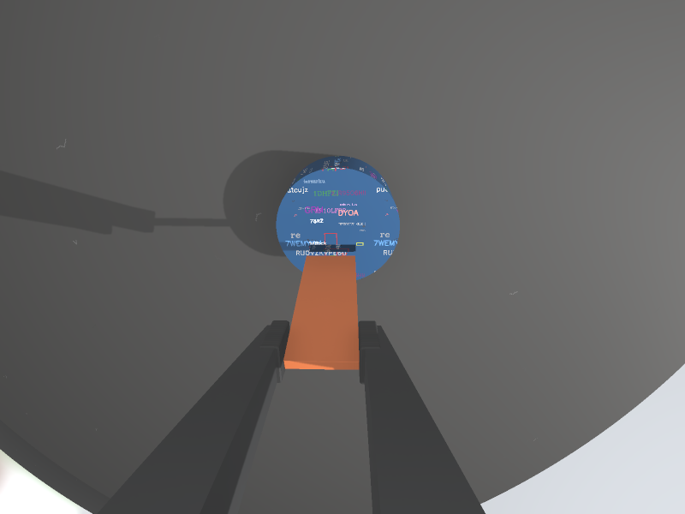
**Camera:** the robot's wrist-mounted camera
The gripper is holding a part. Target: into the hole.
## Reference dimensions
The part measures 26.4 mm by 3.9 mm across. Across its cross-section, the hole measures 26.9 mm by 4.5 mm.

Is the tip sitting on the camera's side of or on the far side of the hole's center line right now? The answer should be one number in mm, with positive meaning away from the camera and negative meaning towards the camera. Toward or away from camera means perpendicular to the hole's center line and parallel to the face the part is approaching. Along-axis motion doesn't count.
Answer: 0.1
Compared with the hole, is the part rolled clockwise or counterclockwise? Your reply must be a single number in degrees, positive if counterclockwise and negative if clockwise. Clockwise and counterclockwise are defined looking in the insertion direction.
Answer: 0
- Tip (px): (330, 258)
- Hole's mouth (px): (332, 248)
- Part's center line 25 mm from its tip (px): (328, 282)
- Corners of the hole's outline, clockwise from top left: (308, 244), (355, 244), (355, 251), (309, 251)
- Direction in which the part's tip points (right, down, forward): [0.01, -0.45, 0.89]
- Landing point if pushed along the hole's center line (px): (331, 248)
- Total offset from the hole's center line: 0.3 mm
